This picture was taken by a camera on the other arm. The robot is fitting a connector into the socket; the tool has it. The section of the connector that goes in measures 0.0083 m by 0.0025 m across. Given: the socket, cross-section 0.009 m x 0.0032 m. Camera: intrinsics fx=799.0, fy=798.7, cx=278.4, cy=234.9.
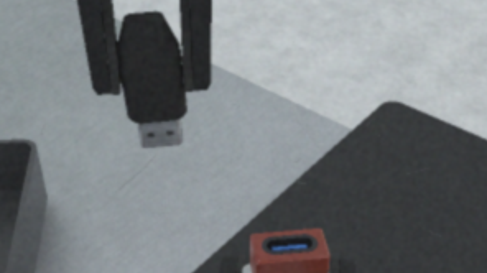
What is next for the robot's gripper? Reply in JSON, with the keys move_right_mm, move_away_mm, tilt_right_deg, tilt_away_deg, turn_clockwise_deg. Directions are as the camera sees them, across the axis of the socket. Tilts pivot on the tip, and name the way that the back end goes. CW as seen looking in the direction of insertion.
{"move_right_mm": 24.4, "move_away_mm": -13.9, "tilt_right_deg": 3, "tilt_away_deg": 3, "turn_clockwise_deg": -2}
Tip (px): [162, 143]
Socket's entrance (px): [289, 244]
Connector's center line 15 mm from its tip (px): [152, 77]
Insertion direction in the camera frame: [-0.04, 0.75, 0.67]
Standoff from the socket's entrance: 14 mm
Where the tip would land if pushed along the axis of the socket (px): [166, 199]
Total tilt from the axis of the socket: 4°
